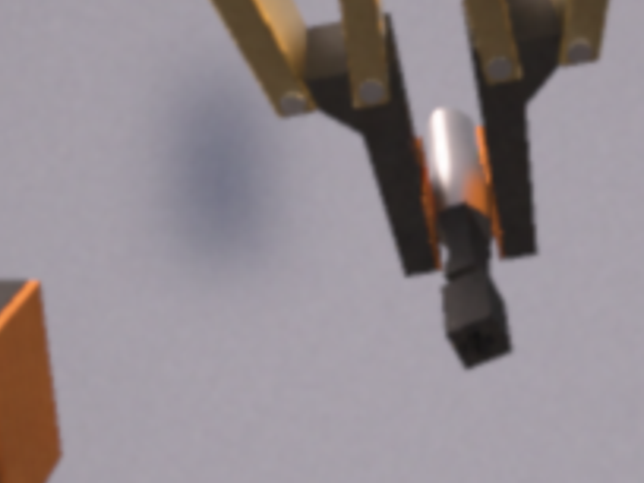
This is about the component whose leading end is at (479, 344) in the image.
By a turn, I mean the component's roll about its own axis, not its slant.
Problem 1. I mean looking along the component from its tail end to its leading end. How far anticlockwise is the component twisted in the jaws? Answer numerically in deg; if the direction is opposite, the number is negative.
-16
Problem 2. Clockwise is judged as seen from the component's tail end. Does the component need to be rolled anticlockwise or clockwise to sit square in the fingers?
Anticlockwise
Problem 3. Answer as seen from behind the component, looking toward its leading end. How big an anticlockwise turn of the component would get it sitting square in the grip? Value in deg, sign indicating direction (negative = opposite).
+16
